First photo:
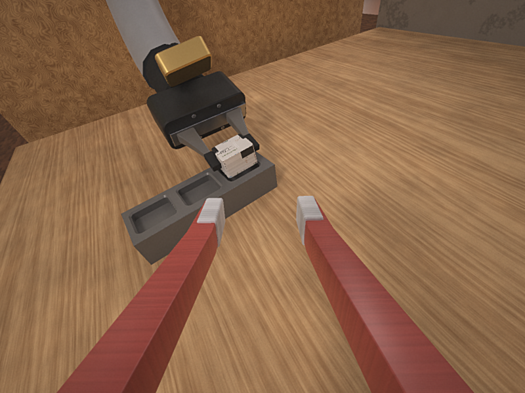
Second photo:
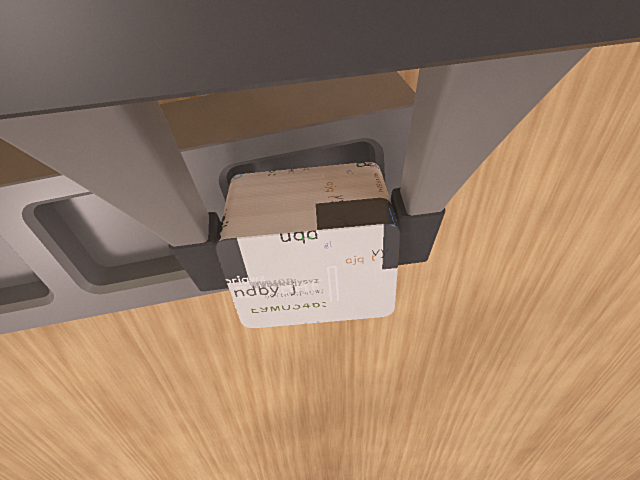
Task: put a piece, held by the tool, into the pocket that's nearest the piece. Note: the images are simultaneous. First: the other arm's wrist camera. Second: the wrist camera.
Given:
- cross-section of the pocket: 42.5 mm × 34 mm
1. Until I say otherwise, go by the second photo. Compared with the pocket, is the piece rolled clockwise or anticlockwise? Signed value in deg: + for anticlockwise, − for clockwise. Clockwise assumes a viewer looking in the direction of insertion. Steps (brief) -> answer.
Across its leading end, its midline runs from (240, 221) to (379, 208)
Matched to the pocket, that would run from (242, 225) to (379, 205)
So it's rolled about 4° clockwise
Final answer: -4
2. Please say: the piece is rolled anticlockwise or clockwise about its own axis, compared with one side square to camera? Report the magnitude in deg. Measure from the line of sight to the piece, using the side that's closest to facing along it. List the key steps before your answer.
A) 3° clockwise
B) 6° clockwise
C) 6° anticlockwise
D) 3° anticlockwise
Across its leading end, its midline runs from (240, 221) to (379, 208)
Square to the camera, that would run from (240, 218) to (379, 212)
So it's rolled about 3° anticlockwise
Final answer: D
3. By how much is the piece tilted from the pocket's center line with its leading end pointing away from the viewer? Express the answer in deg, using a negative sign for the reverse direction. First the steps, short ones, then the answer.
Leading end at (309, 215)
20 mm back along its center line: (312, 263)
If it were straight, that would be at (317, 262)
The difference has a component of 0.1 px away from the viewer
At about 2.83 px/mm, that's 0.1 / 2.83 = 0.0 mm
Its back end leans asin(0.0 / 20) = 0° that way
Final answer: 0
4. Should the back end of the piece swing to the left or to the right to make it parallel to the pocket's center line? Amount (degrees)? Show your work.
Leading end at (309, 215)
20 mm back along its center line: (312, 263)
If it were straight, that would be at (317, 262)
The difference has a component of 5.8 px to the left
At about 3.96 px/mm, that's 5.8 / 3.96 = 1.5 mm
Its back end leans asin(1.5 / 20) = 4° that way, so its leading end points to the right
Final answer: Right, 4°
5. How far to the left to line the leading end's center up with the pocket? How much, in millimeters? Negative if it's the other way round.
-0.3
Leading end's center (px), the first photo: (237, 164)
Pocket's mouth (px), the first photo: (238, 166)
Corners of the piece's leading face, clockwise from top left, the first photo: (217, 165), (245, 150), (258, 162), (229, 178)
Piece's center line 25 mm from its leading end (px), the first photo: (232, 147)
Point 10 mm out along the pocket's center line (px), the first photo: (236, 159)
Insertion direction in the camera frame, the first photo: [0.13, 0.69, 0.71]
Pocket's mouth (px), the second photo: (309, 207)
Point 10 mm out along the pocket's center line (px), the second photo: (312, 227)
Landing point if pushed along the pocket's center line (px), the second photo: (308, 207)
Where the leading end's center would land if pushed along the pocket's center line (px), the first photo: (238, 166)
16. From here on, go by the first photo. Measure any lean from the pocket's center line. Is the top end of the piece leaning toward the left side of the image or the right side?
Left side
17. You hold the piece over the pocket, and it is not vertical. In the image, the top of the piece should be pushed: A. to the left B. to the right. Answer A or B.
B
